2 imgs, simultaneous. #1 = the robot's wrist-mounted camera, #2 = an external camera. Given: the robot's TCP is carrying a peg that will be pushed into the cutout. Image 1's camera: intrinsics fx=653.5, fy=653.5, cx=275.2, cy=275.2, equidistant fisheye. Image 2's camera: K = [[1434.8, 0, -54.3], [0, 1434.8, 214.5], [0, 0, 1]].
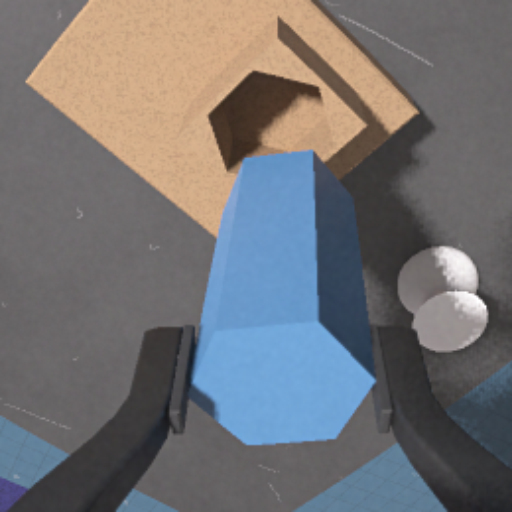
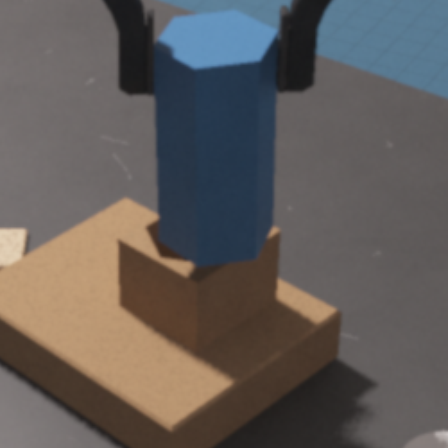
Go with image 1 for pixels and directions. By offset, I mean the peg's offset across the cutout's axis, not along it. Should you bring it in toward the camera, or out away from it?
In toward the camera

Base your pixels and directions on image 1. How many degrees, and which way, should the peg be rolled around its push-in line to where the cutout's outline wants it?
23° clockwise.

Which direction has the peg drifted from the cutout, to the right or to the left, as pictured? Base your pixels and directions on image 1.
It has drifted to the right.

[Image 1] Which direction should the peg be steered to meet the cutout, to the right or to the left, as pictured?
It should be steered to the left.

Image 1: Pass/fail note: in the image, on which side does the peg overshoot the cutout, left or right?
Right
